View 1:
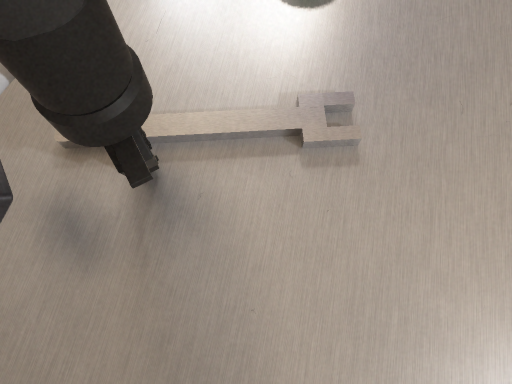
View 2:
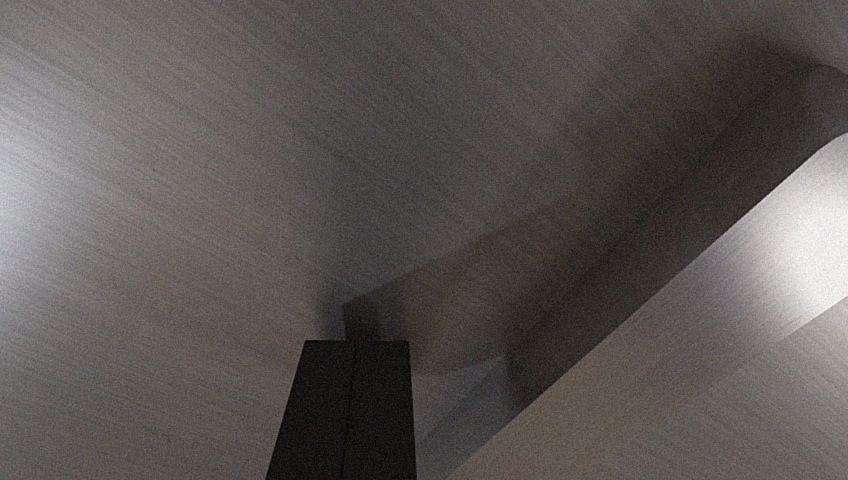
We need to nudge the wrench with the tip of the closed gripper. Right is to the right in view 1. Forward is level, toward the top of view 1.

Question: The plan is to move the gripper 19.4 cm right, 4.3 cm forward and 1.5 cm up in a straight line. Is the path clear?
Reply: No
